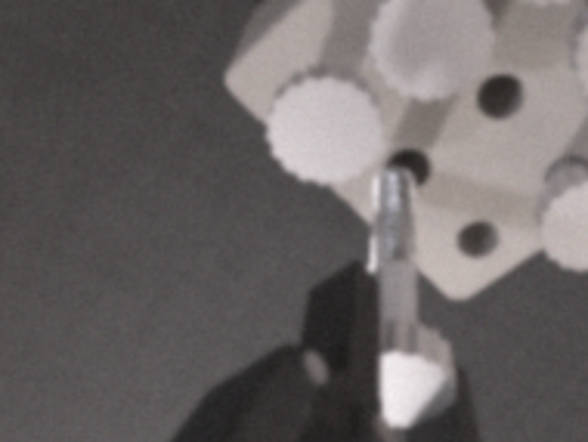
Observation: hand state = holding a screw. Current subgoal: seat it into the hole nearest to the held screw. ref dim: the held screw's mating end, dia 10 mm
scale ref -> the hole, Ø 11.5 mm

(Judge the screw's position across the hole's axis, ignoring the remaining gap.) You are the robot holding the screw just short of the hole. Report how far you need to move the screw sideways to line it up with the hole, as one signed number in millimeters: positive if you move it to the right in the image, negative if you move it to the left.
+4 mm
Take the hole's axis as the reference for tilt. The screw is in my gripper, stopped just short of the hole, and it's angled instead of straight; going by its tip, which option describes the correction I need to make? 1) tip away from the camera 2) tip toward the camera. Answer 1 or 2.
1
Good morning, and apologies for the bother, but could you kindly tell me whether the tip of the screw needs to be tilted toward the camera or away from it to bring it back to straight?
Away
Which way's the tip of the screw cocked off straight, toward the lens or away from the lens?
Toward
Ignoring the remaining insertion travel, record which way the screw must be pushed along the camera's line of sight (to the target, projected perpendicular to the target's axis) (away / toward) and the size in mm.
Toward, 2 mm
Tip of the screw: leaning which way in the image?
Right
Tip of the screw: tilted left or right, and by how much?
Right by 3.6°
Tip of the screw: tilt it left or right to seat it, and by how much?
Left by 3.6°
